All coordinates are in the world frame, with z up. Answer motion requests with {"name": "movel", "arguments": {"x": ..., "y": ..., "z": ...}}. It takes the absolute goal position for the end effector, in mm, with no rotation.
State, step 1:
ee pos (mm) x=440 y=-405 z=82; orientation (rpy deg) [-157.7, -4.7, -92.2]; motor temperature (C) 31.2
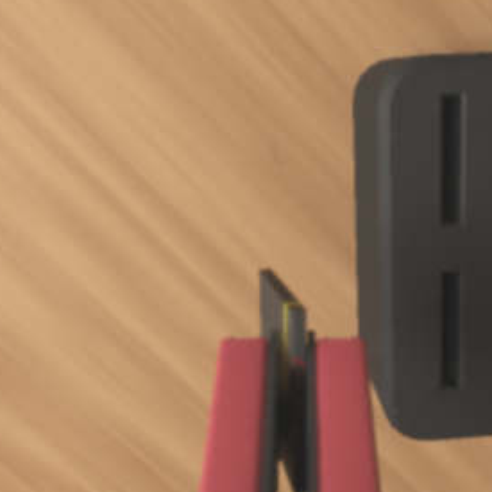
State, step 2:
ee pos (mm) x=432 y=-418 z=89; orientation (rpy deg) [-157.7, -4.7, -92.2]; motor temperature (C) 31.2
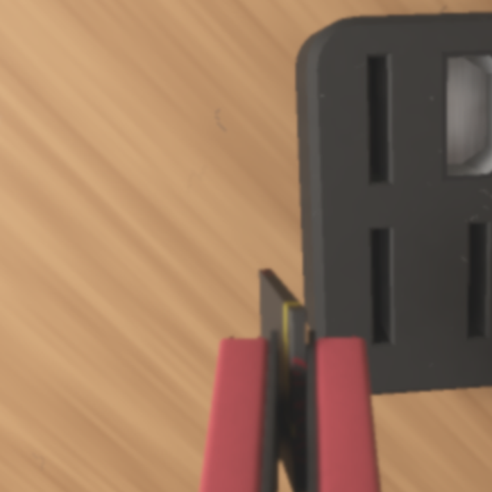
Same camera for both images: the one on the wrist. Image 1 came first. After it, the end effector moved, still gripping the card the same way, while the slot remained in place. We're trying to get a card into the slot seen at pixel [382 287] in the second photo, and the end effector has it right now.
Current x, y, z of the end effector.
x=432 y=-418 z=89

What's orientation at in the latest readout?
[-157.7, -4.7, -92.2]

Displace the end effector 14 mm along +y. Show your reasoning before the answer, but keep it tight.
Now at x=432 y=-418 z=89
Move by x=0 y=14 z=0
x: 432 + 0 = 432
y: -418 + 14 = -404
z: 89 + 0 = 89
So: {"name": "movel", "arguments": {"x": 432, "y": -404, "z": 89}}
